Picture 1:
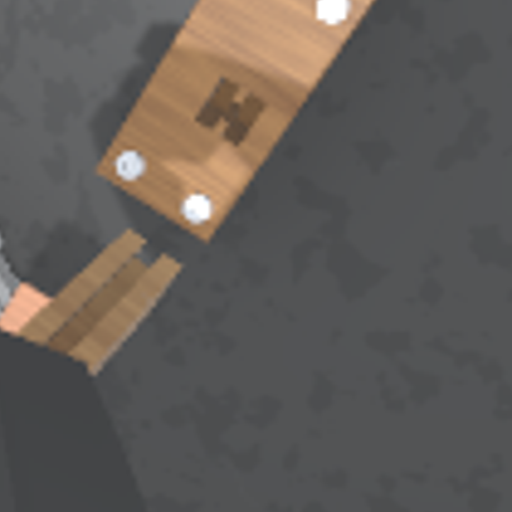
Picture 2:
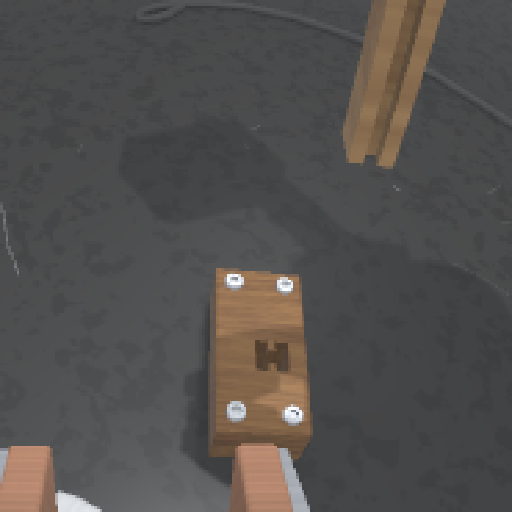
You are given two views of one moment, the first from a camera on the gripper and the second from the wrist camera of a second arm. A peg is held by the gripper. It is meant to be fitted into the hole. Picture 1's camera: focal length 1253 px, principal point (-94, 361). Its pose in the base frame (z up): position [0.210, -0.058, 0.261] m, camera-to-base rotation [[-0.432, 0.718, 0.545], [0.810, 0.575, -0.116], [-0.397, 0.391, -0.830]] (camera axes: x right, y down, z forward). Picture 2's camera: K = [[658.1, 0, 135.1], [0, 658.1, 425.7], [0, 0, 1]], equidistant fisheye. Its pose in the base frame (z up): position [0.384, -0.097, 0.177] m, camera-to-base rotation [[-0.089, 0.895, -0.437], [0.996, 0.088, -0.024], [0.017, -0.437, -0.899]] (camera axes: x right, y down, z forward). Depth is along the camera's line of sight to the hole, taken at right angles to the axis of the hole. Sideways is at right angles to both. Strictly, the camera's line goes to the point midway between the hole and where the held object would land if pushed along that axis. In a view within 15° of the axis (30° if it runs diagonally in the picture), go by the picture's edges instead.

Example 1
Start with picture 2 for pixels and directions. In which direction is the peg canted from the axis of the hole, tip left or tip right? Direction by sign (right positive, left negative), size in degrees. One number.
3

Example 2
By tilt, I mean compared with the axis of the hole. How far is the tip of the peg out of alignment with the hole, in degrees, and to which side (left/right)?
3 degrees, right
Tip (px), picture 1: (138, 271)
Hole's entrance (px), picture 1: (230, 112)
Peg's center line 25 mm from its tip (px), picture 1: (76, 335)
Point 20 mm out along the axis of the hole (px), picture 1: (209, 137)
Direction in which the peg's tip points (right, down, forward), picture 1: [0.45, -0.37, 0.81]
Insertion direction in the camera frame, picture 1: [0.40, -0.39, 0.83]
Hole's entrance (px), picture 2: (272, 356)
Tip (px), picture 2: (367, 149)
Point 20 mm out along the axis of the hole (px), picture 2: (286, 316)
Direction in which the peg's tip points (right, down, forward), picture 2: [0.04, 0.42, 0.91]
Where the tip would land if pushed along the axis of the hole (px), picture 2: (285, 364)
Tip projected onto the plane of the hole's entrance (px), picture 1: (239, 132)
